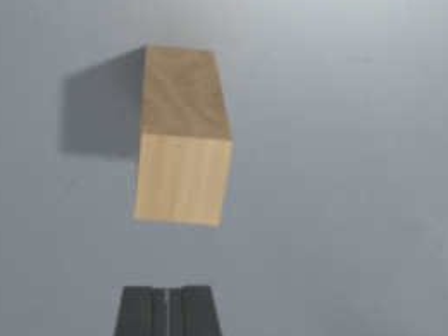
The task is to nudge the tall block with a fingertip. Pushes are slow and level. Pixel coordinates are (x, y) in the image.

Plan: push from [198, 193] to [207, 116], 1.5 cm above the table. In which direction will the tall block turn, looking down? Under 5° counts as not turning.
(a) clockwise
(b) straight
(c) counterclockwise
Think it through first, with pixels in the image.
In the image, it goes mostly up.
The center of mass is at [178, 124]. Projected to the push's height, it's at [176, 95].
The push's line passes right of the center of mass.
Pushing up, right of the center of mass, turns it counterclockwise.
Answer: c
